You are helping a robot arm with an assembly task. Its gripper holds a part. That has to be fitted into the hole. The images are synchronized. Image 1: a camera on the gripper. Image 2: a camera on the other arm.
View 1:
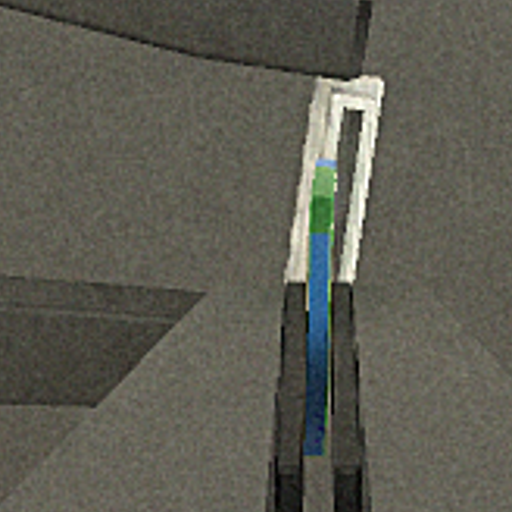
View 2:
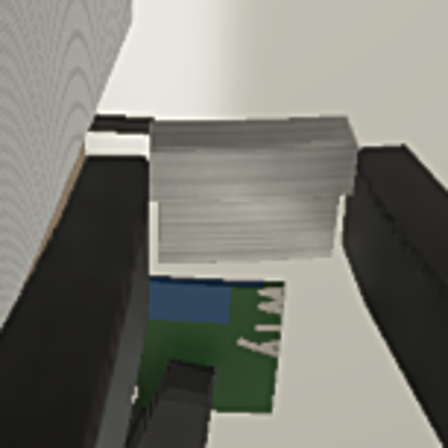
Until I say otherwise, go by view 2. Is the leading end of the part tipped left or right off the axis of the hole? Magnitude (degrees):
0°
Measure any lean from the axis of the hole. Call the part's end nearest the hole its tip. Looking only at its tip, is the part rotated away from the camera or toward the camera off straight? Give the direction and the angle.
Away from the camera, 3°
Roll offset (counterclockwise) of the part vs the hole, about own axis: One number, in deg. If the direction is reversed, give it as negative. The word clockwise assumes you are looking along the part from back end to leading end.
7
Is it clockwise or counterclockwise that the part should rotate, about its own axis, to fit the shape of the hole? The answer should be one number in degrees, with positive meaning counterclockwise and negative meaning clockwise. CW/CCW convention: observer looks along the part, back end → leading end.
-7
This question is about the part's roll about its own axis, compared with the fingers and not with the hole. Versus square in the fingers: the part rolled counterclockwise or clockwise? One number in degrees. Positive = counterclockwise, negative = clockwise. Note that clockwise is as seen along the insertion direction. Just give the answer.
-2
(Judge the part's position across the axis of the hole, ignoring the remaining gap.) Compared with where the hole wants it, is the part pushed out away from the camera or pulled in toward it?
Pulled in
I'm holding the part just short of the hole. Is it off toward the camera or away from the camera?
It's off toward the camera.
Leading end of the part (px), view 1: (323, 267)
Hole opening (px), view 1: (337, 215)
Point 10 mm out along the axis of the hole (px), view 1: (341, 228)
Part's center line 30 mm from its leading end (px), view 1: (318, 322)
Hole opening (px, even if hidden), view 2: (244, 253)
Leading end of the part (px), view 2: (210, 281)
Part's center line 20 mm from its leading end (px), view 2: (206, 364)
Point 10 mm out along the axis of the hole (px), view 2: (241, 296)
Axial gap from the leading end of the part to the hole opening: 5 mm
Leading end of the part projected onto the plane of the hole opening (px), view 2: (211, 258)
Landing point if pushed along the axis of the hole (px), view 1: (321, 259)
